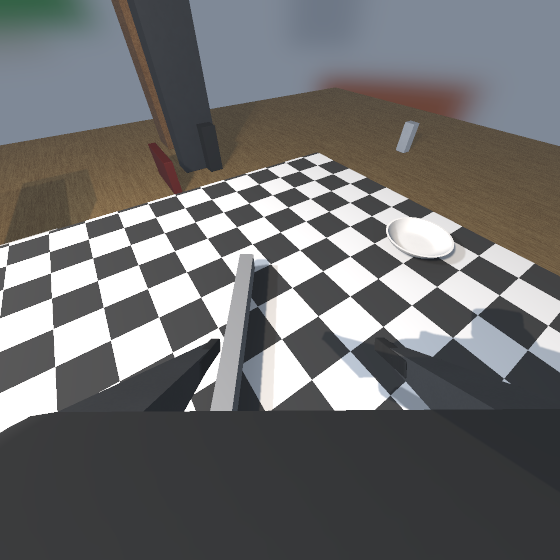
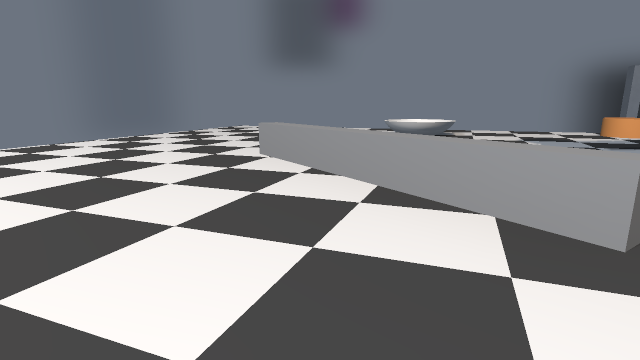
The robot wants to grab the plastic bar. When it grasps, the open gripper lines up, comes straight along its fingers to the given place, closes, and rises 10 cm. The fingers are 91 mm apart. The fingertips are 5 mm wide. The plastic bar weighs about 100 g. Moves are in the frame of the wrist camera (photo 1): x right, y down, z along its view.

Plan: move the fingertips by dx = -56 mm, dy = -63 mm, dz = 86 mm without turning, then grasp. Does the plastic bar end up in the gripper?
No
